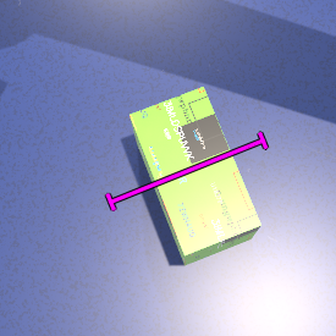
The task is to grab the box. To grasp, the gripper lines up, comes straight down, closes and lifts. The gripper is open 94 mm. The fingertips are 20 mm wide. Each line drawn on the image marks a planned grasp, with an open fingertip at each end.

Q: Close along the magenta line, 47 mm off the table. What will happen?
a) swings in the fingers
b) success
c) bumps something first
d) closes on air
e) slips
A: b
